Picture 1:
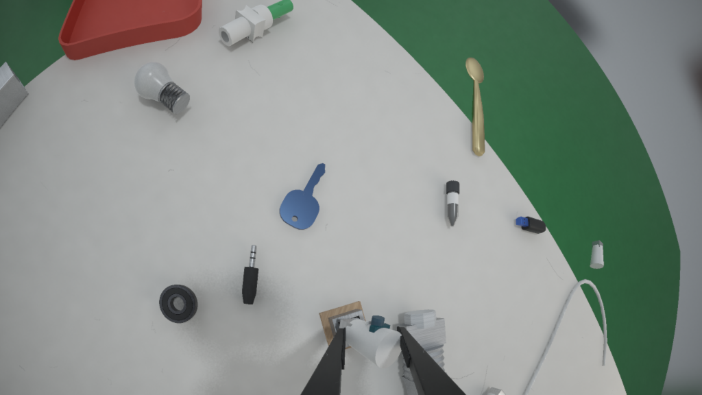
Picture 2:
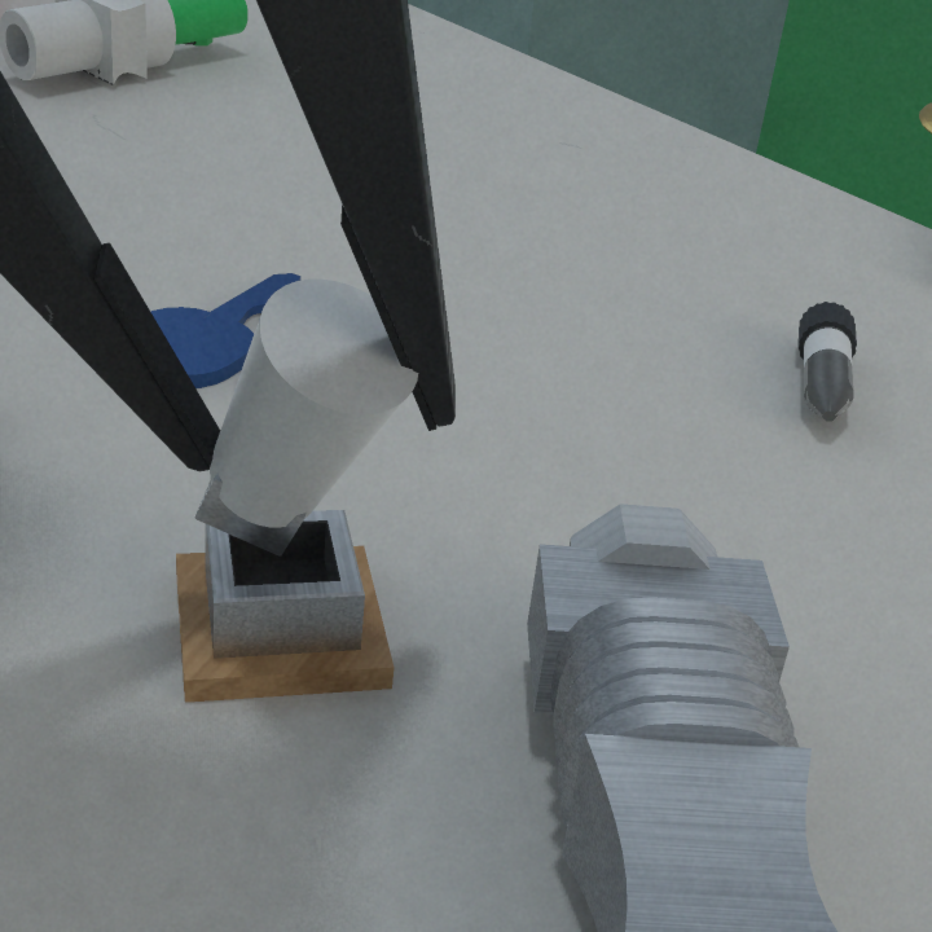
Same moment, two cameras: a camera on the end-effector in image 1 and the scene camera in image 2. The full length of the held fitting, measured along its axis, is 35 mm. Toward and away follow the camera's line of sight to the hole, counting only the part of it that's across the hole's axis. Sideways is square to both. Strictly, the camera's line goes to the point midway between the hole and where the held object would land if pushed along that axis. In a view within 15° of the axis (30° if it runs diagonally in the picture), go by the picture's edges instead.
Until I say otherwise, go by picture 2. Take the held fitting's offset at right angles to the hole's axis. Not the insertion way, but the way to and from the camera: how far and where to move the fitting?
2.8 mm closer to the camera
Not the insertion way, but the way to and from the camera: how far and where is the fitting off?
2.8 mm too far from the camera
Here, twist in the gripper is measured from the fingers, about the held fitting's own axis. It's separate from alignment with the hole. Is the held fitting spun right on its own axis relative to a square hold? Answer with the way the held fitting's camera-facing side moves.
no
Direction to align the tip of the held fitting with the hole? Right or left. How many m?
0.0047 m right
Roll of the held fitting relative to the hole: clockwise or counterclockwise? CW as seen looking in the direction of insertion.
clockwise
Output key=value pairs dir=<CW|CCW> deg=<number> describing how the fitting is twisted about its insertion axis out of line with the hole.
dir=CW deg=18.2
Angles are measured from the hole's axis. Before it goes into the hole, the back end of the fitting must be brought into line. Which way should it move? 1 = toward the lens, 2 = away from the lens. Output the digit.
2
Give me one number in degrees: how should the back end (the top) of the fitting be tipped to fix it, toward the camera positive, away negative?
-18.8°
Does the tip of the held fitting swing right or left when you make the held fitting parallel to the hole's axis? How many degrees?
17.9° right
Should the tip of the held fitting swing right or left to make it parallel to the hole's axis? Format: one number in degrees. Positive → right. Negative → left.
17.9
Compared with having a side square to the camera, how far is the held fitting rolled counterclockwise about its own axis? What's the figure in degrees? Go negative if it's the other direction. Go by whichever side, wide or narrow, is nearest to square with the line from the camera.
6.5
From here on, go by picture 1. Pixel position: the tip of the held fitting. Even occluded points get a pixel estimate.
[346, 328]
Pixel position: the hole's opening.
[351, 329]
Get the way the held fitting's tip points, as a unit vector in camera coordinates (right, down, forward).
[-0.64, -0.03, 0.77]
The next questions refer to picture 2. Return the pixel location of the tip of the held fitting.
[249, 505]
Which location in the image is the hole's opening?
[282, 551]
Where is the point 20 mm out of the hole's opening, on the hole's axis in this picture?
[287, 429]
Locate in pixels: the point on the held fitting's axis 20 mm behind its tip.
[299, 418]
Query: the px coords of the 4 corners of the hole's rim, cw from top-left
[229, 525], [326, 521], [338, 579], [236, 584]
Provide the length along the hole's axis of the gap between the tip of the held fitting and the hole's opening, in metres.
0.0058
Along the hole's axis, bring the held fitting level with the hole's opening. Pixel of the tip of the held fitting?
[249, 539]
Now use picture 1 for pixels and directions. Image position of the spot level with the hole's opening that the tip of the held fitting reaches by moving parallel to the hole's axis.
[343, 326]
